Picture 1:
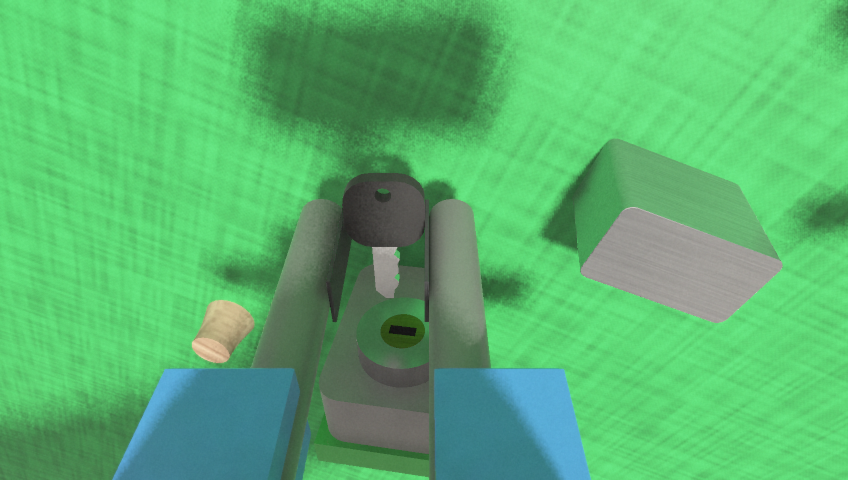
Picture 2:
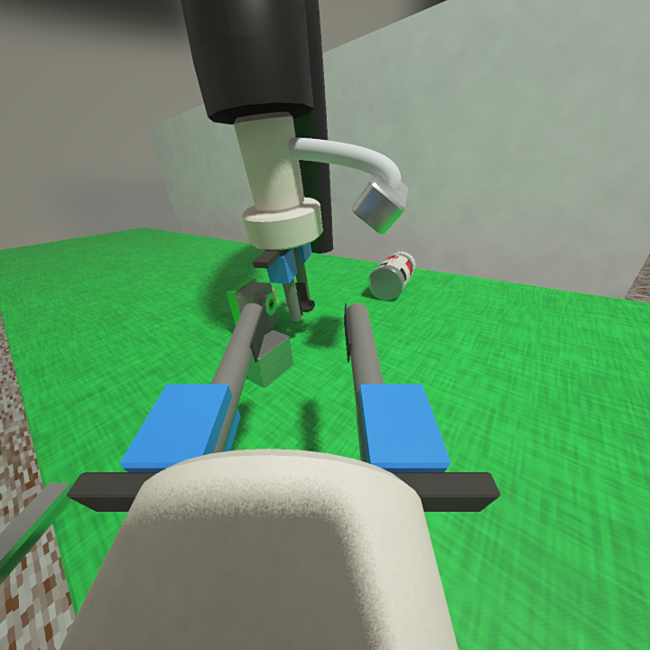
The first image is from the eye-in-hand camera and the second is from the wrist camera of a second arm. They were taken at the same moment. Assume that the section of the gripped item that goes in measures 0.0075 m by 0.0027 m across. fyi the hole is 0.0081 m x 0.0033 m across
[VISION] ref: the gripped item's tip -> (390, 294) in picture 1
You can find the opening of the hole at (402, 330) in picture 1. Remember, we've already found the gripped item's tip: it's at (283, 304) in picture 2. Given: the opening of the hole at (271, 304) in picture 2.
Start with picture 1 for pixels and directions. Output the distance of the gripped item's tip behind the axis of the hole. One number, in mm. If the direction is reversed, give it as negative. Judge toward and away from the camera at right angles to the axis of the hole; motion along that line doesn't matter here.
0.9
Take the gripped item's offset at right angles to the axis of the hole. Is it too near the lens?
No
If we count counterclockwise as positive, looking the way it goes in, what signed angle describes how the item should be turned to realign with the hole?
-9°
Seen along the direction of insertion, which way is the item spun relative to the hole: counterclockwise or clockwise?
It's spun counterclockwise.
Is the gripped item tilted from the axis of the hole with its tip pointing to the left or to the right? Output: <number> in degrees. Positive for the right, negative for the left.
0
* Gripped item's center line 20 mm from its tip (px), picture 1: (386, 239)
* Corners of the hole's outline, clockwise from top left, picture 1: (390, 325), (416, 328), (415, 336), (388, 333)
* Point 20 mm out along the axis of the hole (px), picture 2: (286, 305)
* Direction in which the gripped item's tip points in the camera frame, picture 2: [-0.96, -0.10, 0.28]
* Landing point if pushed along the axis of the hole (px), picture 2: (272, 303)
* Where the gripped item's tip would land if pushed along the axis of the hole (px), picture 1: (392, 329)
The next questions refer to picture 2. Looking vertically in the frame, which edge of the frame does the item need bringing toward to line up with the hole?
The bottom edge
